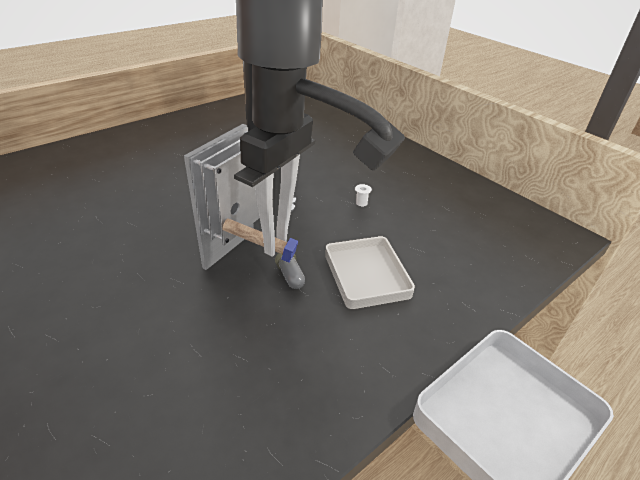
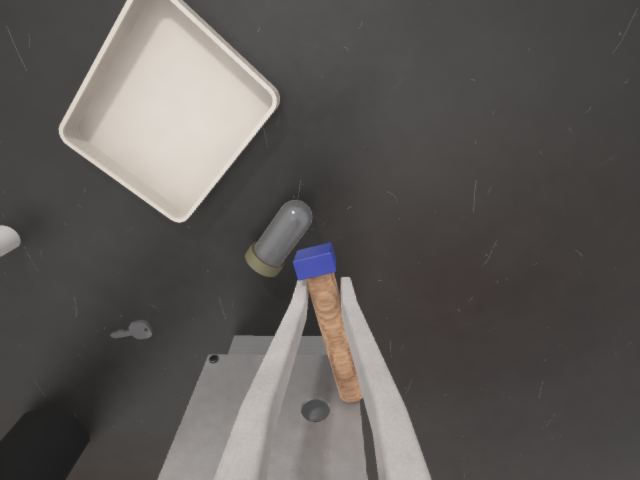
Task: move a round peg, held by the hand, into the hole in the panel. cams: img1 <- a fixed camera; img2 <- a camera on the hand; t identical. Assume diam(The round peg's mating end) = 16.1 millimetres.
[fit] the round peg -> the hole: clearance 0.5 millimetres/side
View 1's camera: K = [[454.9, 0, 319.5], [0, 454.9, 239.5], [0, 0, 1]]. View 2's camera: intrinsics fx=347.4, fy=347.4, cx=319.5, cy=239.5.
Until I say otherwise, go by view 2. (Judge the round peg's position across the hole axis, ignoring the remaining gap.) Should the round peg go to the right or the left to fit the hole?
It should go to the left.

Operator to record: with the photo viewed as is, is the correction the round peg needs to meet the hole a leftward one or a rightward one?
Leftward

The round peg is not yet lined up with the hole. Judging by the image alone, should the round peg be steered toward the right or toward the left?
Toward the left

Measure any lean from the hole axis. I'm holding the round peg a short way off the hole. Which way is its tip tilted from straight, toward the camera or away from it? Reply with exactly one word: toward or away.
toward

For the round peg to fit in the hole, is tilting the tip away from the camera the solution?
Yes

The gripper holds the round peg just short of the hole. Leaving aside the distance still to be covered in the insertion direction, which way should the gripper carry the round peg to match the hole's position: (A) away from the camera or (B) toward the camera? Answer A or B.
B

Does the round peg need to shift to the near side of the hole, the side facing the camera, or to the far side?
near

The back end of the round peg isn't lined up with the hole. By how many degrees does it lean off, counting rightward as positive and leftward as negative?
-15°

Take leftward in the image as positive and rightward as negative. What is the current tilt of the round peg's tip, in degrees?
-15°
